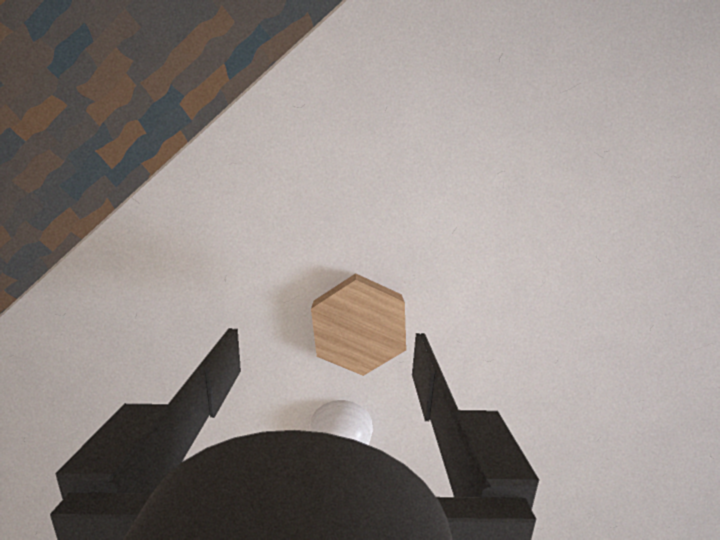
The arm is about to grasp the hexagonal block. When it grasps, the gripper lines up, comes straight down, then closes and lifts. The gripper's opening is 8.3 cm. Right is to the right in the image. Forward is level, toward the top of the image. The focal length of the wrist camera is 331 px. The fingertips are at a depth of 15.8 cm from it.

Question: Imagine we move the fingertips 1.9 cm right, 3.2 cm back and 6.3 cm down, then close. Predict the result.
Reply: It's held firmly, and lifts cleanly.

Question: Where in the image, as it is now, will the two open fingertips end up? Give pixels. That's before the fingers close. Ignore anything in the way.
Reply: (303, 344) and (423, 347)
